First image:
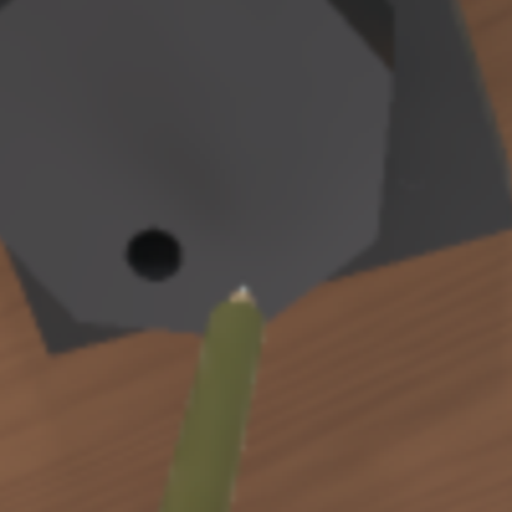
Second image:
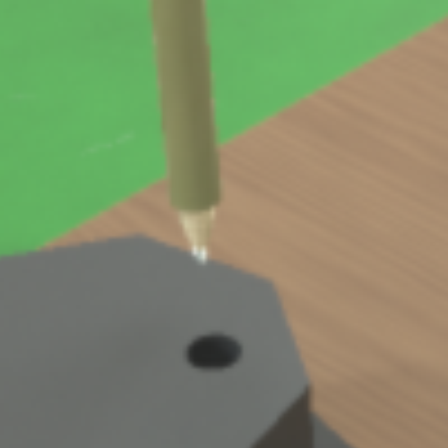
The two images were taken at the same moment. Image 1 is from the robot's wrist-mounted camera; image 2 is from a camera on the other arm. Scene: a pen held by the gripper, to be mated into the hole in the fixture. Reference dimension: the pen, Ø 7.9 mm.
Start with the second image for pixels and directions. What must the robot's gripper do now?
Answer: Move the pen 1 mm to the right and 14 mm nearer to the camera. Then slide it straight in.
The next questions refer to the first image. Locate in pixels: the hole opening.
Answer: [154, 255]
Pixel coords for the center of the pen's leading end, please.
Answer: [244, 290]
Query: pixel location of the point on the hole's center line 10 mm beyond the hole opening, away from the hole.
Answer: [145, 282]
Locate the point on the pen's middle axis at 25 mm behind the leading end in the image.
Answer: [227, 365]
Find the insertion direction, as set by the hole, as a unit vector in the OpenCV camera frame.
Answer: [0.23, -0.30, 0.93]
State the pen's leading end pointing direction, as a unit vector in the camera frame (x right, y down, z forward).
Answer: [0.23, -0.28, 0.93]
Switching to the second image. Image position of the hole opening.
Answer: [213, 352]
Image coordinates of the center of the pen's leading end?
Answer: [201, 261]
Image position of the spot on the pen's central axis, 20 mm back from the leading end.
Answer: [191, 154]
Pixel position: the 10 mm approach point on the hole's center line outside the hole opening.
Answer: [209, 299]
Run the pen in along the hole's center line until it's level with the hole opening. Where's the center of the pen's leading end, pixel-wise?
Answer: [203, 294]
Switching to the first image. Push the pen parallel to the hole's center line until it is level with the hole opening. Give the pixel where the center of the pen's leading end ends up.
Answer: [248, 272]
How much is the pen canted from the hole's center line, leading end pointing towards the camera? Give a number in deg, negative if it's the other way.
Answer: -1
